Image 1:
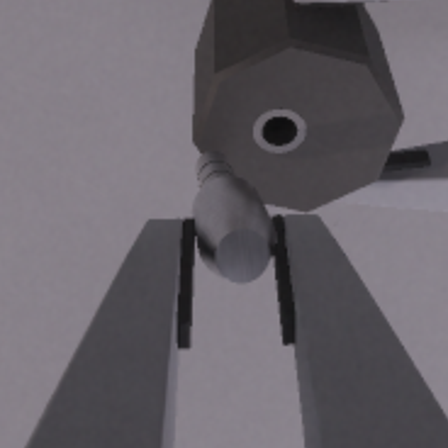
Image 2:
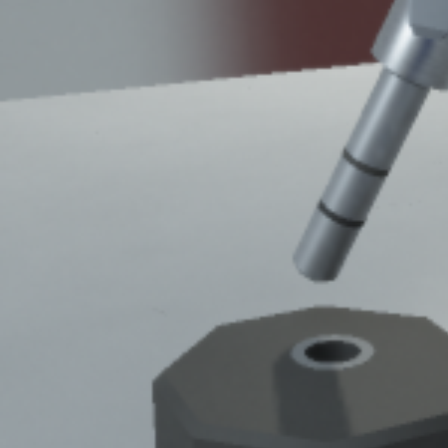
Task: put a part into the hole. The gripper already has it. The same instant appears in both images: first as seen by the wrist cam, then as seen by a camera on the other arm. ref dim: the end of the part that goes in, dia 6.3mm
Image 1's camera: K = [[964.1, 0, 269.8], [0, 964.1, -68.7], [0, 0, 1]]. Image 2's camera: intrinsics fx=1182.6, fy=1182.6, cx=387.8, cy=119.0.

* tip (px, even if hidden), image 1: x=212, y=167
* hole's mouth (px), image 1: x=279, y=131
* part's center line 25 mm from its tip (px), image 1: x=224, y=203
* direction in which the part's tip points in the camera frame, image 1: [-0.13, 0.02, 0.99]
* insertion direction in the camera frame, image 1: [-0.05, -0.42, 0.91]
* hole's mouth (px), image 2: x=332, y=351
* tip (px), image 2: x=312, y=272
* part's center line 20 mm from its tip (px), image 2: x=377, y=139
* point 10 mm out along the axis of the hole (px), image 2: x=330, y=272
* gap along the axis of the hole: 5.4 mm
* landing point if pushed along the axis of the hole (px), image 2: x=313, y=312
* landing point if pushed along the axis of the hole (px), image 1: x=212, y=148

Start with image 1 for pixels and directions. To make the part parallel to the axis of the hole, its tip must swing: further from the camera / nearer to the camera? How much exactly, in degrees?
26 degrees nearer

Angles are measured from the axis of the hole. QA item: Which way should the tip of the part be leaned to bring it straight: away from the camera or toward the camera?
The tip should be leaned 26° toward the camera.

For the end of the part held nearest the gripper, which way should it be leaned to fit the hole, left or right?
left

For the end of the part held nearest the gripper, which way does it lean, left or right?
right

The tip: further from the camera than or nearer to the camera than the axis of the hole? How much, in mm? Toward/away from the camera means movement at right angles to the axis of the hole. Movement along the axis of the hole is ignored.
3.0 mm further

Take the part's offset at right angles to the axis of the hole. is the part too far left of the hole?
yes

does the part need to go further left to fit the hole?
no
